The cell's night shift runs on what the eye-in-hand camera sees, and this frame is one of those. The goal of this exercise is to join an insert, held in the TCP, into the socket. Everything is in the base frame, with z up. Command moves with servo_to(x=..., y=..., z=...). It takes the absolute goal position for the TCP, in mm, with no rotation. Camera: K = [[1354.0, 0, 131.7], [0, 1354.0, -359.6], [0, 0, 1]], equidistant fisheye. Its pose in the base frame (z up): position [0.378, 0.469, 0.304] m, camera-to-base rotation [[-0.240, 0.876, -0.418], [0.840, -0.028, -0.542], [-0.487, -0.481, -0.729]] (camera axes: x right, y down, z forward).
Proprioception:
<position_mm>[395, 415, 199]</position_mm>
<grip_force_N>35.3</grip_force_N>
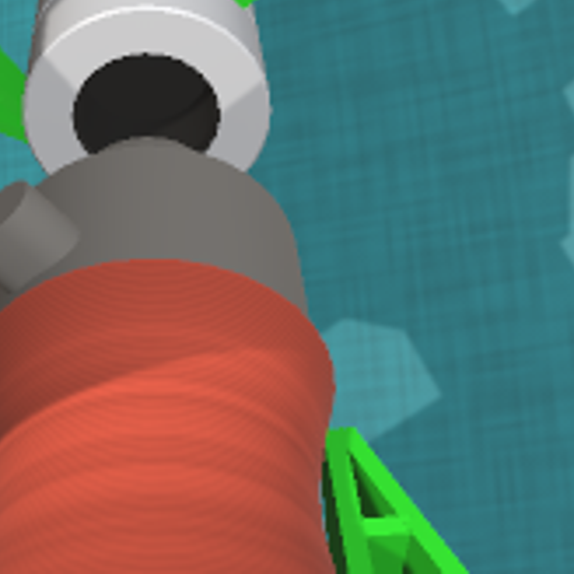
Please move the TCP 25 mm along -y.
servo_to(x=395, y=390, z=199)
